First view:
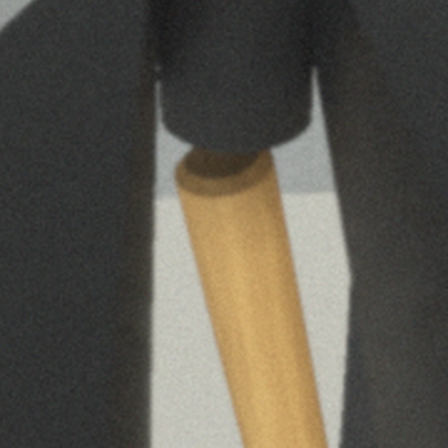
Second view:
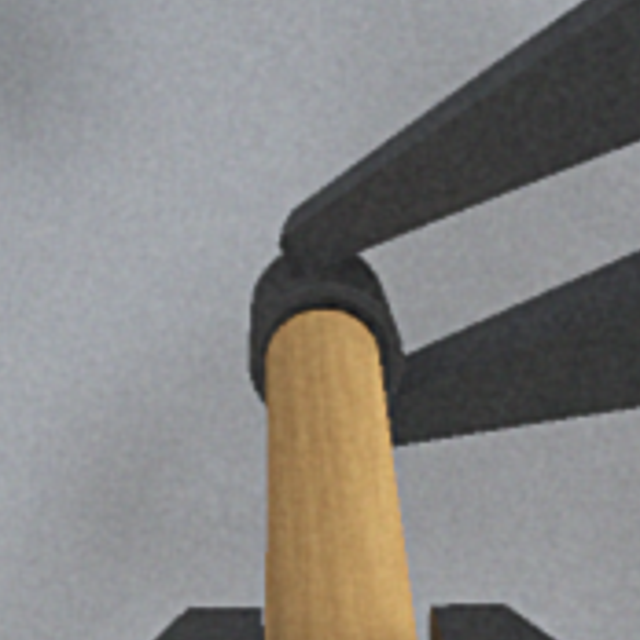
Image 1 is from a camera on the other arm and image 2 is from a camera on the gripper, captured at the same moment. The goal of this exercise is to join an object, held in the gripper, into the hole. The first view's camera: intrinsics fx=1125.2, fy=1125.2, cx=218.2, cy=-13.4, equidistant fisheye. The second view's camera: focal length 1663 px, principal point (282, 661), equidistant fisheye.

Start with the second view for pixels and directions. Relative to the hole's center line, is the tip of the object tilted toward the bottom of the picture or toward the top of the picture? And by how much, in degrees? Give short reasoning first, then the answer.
Tip at (322, 355)
50 mm back along its center line: (337, 590)
If it were straight, that would be at (340, 486)
The difference has a component of 106.9 px toward the bottom of the picture
At about 11.03 px/mm, that's 106.9 / 11.03 = 9.7 mm
Its tail end leans asin(9.7 / 50) = 11° that way, so its tip points toward the top of the picture
So: up, 11°

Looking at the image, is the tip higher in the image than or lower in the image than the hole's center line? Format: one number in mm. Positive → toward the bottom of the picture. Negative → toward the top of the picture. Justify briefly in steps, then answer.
Tip at (322, 355), hole at (326, 360)
Gap along the axis ≈ 5.1 mm
Pushed straight in, it lands at (320, 345)
Its miss has a component of 14.2 px toward the top of the picture
Scale that way ≈ 8.35 px/mm
Offset = 14.2 / 8.35 = 1.7 mm
So: -1.7

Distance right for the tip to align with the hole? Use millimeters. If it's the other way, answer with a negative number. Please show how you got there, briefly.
Tip at (322, 355), hole at (326, 360)
Gap along the axis ≈ 5.1 mm
Pushed straight in, it lands at (320, 345)
Its miss has a component of 5.3 px left
Scale that way ≈ 8.65 px/mm
Offset = 5.3 / 8.65 = 0.6 mm
So: 0.6
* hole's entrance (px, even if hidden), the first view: (236, 117)
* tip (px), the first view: (221, 156)
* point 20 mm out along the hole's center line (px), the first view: (236, 256)
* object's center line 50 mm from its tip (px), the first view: (281, 427)
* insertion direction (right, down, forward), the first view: [-0.01, -0.94, -0.35]
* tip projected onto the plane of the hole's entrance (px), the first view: (221, 118)

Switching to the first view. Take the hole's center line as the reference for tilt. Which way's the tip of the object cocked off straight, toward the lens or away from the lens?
Toward

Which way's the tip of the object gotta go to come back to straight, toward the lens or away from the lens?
Away

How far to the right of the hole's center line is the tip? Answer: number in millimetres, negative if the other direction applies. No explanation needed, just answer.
-1.8
